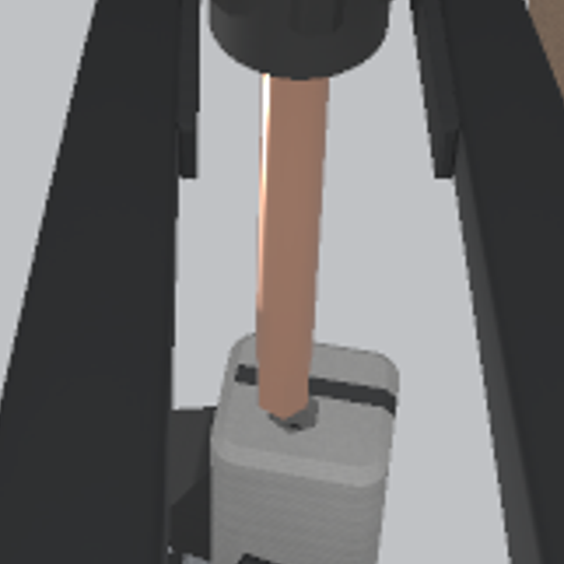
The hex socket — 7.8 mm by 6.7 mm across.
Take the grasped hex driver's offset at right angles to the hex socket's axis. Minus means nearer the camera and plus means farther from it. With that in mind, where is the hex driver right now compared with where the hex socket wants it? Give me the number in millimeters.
-4 mm

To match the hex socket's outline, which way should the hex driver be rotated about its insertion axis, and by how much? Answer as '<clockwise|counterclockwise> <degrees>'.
clockwise 11

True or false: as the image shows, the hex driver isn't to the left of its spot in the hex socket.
False
